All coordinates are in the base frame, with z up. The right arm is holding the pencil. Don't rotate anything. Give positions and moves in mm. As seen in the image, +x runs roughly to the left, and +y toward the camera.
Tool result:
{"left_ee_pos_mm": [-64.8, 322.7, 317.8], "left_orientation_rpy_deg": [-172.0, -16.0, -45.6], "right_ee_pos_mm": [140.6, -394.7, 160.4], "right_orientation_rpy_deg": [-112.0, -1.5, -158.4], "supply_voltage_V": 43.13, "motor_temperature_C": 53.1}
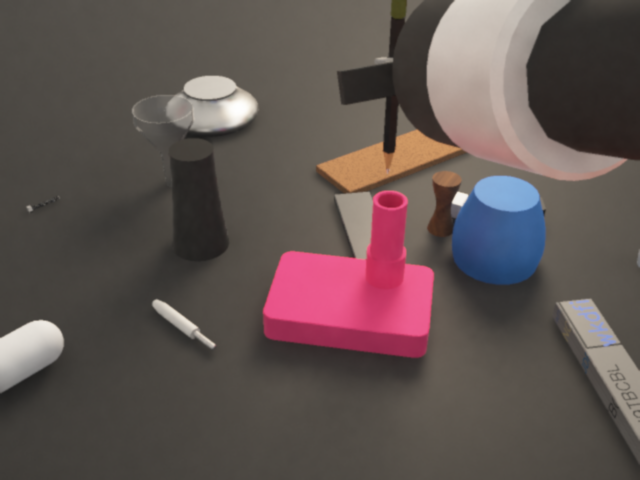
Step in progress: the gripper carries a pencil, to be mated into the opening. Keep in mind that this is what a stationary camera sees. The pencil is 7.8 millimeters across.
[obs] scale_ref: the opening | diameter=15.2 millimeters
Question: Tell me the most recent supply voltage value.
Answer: 43.13 V

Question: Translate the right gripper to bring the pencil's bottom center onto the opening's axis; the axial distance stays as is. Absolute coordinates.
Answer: [138.2, -389.7, 160.4]

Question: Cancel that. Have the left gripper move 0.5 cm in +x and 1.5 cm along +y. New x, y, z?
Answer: [-59.8, 337.7, 317.8]
